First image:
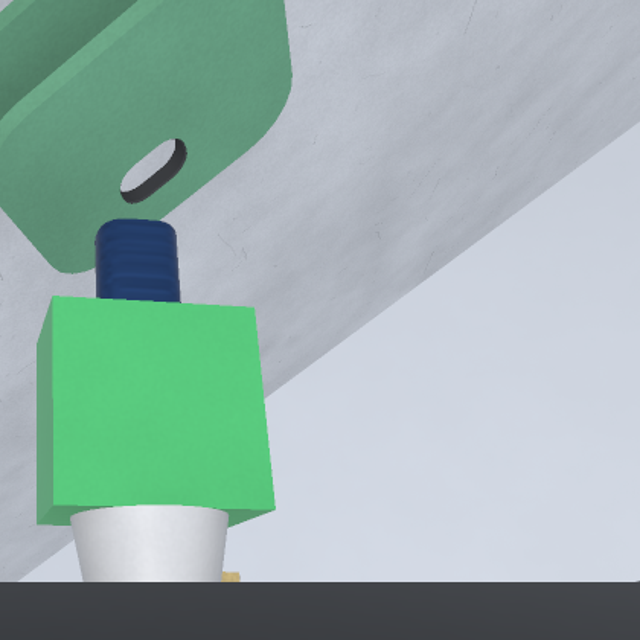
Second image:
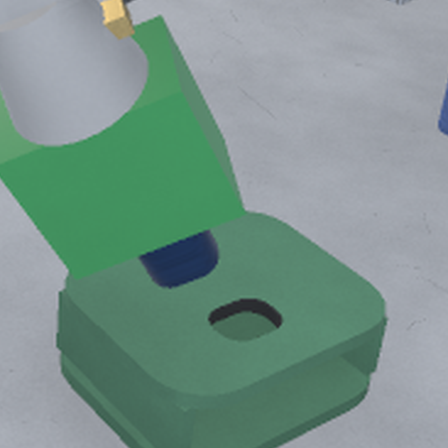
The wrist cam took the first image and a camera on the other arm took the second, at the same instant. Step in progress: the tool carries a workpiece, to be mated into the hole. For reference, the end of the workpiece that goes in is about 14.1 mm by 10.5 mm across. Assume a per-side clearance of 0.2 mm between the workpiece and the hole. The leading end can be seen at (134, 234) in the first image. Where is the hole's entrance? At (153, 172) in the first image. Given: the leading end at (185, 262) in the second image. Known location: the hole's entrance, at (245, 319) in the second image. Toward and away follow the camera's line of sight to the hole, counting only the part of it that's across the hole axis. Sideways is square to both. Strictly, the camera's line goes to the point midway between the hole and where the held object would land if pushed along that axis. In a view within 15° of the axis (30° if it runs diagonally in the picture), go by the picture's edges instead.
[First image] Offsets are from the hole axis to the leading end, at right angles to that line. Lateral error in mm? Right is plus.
-9.8 mm

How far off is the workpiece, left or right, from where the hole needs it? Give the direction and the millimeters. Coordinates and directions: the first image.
9.8 mm left

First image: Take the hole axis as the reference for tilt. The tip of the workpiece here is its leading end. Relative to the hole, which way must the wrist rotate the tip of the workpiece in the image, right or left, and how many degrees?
Left, 31 degrees

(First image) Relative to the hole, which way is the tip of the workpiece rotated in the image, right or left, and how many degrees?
Right, 31 degrees

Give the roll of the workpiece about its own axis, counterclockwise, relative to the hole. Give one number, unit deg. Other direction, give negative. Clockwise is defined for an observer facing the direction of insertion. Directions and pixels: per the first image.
-30

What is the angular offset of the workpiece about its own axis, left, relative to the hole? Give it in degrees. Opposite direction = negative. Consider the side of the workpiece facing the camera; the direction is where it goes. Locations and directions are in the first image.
-30

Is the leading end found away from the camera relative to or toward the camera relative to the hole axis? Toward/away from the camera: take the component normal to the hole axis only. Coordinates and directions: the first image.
Toward

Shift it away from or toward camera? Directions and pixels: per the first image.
Away
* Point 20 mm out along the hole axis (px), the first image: (216, 240)
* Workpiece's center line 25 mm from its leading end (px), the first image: (141, 366)
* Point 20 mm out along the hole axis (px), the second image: (258, 235)
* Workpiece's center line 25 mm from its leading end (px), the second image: (137, 183)
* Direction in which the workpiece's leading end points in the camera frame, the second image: [0.34, 0.63, 0.69]
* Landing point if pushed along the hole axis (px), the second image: (179, 316)
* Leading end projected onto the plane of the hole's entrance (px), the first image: (96, 188)

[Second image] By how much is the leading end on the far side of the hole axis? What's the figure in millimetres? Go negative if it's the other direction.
-2.1

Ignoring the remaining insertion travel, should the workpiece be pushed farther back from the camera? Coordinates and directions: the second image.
Yes.
